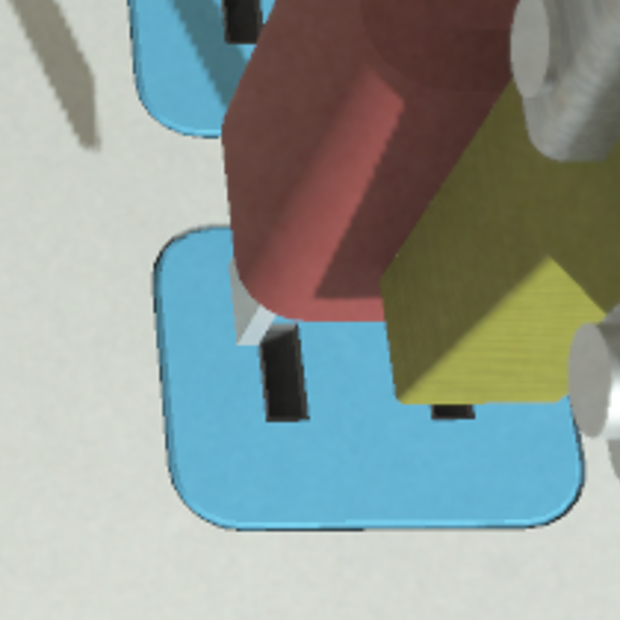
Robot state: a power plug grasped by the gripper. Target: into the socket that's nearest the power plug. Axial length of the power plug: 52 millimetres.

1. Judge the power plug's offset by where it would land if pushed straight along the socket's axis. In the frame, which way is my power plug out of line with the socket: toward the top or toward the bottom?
top

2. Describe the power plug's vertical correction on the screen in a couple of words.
Move it down

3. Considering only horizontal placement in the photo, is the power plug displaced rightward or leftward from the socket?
It's displaced leftward.
